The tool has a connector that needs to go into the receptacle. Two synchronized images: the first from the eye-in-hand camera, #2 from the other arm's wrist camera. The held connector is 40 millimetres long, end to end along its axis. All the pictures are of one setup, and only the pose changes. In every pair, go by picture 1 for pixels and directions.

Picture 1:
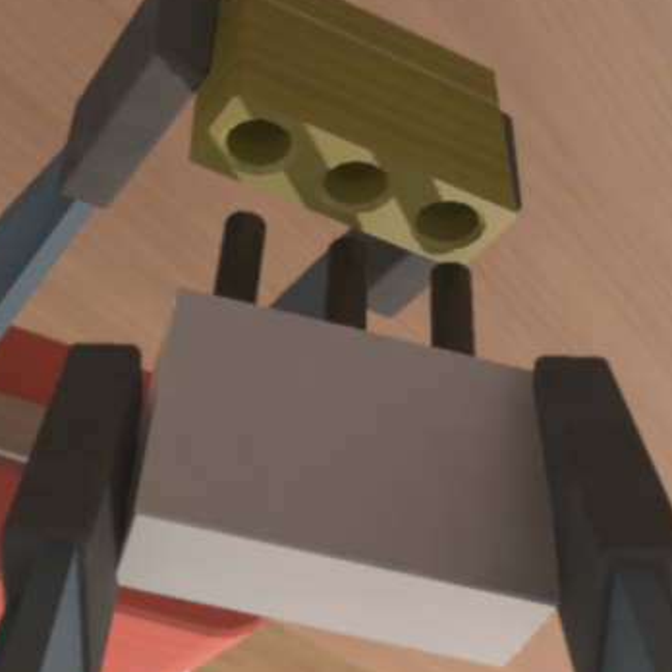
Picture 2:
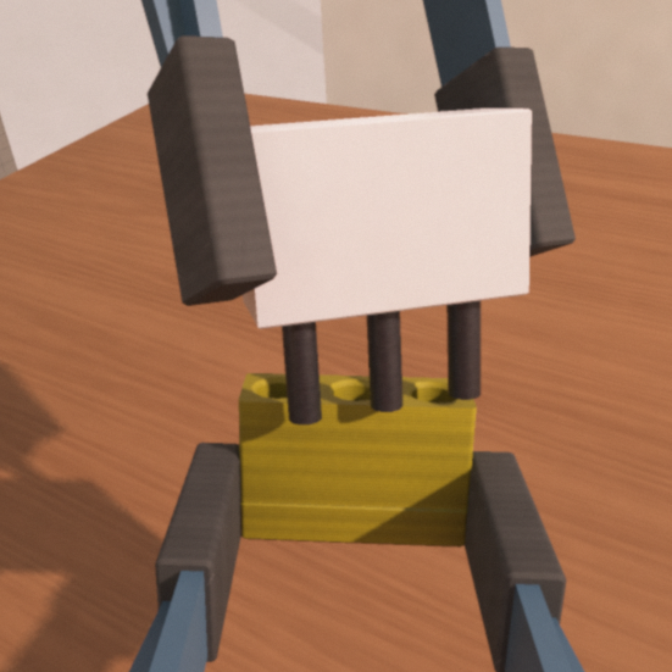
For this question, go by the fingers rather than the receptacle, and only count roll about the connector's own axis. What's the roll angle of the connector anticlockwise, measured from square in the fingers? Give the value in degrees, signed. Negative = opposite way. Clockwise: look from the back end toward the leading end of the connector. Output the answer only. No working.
-14
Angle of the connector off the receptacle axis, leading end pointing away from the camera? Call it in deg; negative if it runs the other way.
+3
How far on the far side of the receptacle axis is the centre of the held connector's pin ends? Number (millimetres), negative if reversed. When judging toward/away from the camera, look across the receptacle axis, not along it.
+9
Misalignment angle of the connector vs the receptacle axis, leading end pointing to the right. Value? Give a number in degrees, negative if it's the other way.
+3
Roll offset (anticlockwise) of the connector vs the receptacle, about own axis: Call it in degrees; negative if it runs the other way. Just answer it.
+15
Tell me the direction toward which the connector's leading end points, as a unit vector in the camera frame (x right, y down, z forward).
[0.10, -0.65, 0.76]

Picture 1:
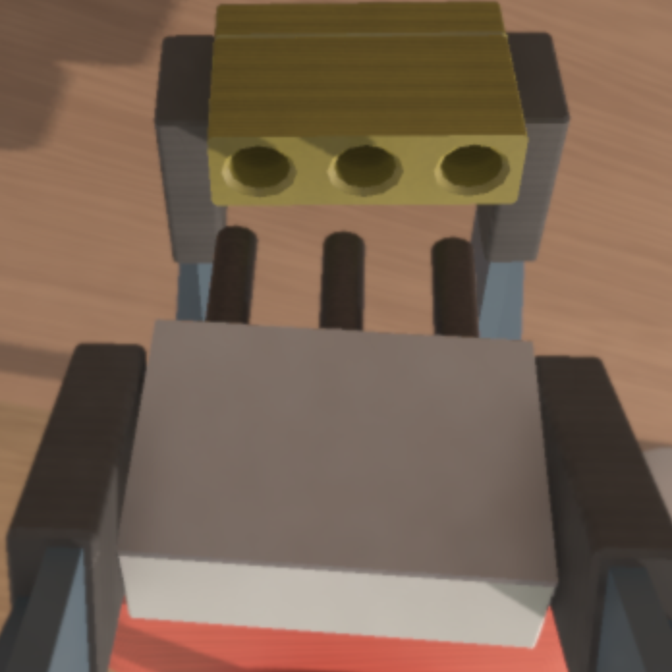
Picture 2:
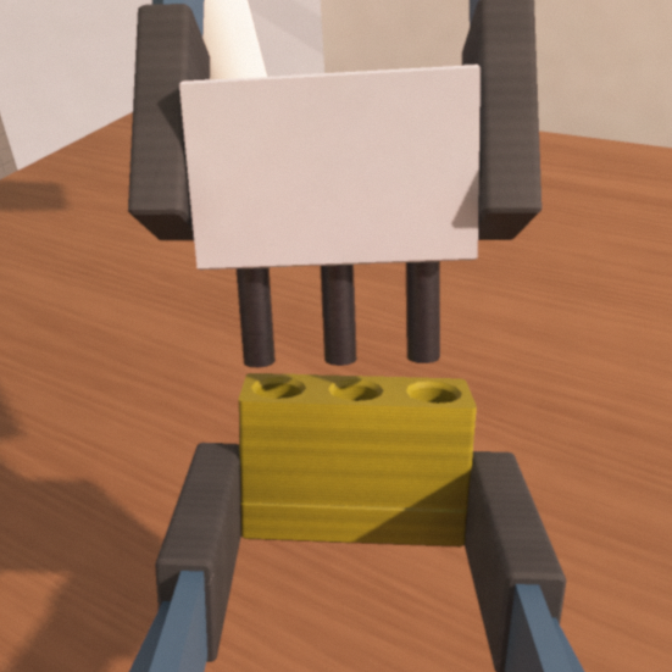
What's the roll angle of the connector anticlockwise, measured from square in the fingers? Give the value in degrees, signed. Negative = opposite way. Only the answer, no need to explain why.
0
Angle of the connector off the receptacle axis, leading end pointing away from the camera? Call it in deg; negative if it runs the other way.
0
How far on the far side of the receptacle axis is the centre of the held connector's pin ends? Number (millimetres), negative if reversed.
+5
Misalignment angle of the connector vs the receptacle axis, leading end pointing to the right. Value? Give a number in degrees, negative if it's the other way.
+4
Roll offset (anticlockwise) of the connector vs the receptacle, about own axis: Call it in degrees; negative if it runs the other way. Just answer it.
-1
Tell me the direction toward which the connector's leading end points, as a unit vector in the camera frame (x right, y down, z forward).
[0.08, -0.69, 0.72]

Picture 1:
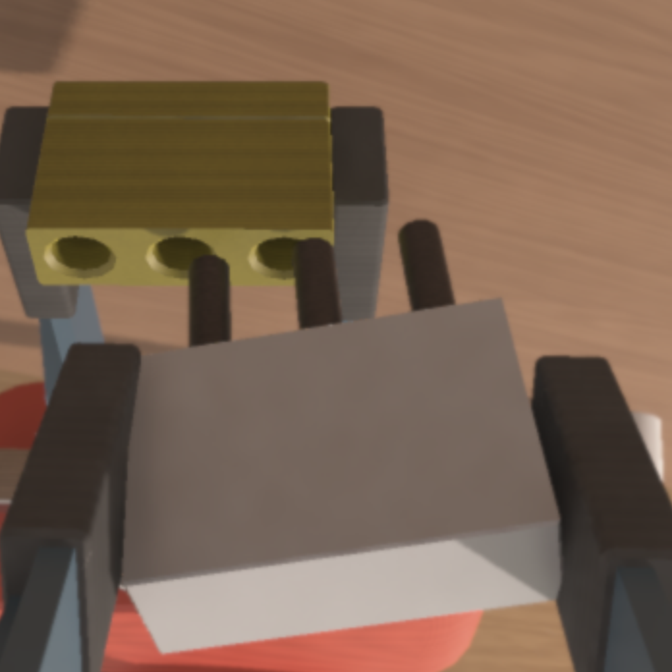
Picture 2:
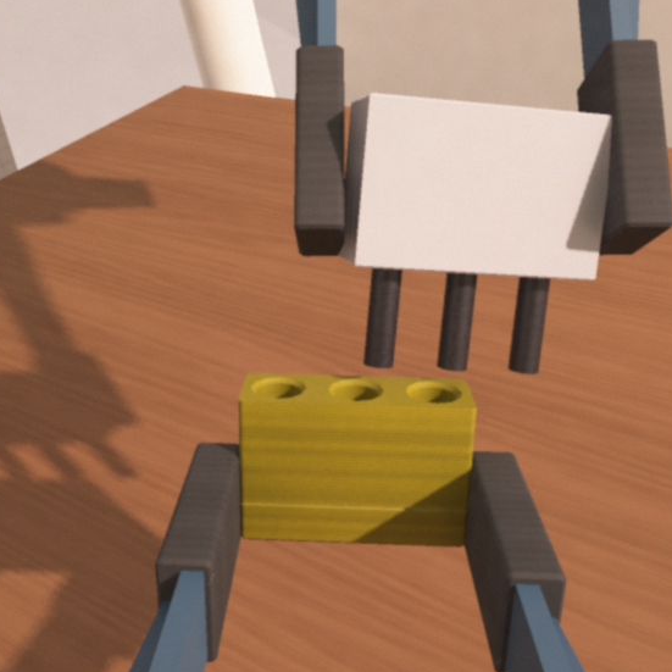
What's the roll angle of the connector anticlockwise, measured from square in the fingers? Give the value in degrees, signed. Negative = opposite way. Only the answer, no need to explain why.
+11
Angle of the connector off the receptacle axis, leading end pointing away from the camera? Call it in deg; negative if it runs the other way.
+8
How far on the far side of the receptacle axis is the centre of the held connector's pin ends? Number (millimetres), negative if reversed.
-5
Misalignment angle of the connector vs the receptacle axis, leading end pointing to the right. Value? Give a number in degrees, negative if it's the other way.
-3
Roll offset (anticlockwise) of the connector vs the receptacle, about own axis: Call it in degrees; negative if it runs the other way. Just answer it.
+10
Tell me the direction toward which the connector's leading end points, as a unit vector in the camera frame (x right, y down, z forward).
[-0.04, -0.63, 0.77]

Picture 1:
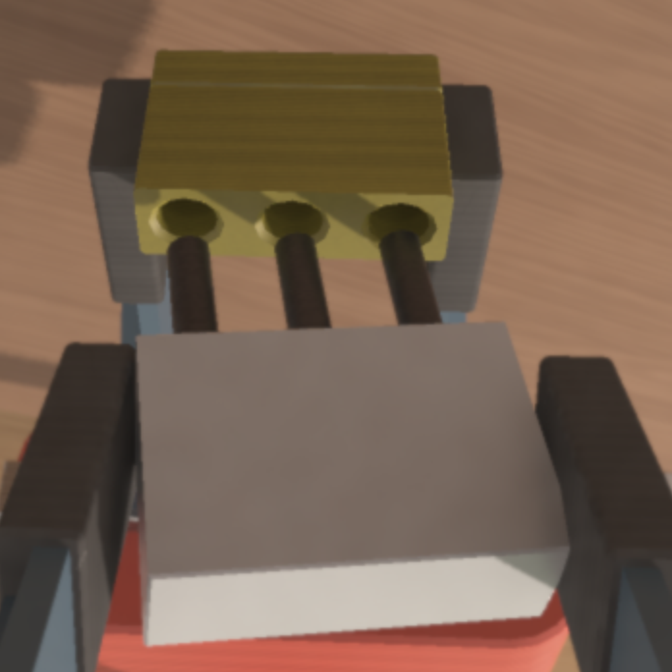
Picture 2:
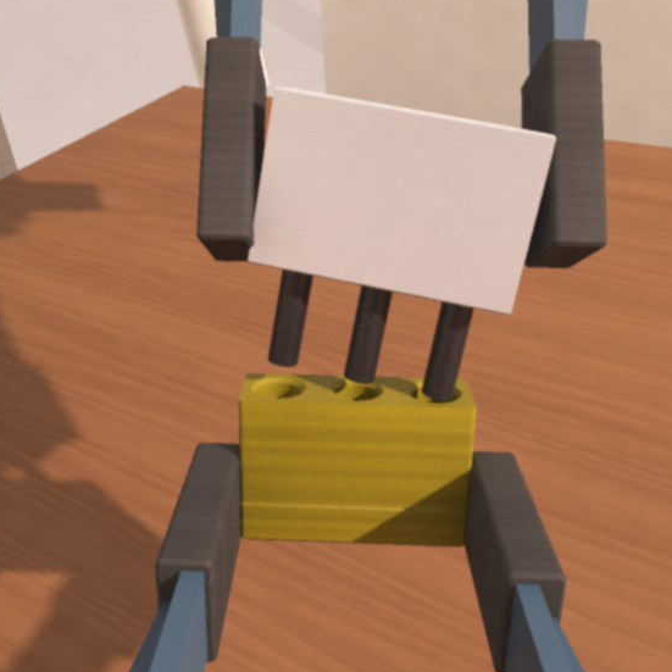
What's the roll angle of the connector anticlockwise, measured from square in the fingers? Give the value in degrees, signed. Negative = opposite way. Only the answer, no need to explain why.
-6
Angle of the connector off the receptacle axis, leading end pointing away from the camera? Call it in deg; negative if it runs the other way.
+1
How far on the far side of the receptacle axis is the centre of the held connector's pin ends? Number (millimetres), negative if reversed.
+1
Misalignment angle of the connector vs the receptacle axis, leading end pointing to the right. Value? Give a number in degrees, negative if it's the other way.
-9
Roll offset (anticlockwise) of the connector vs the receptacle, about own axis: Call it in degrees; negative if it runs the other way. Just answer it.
-6
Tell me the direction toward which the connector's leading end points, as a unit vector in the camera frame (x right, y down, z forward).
[-0.11, -0.67, 0.73]
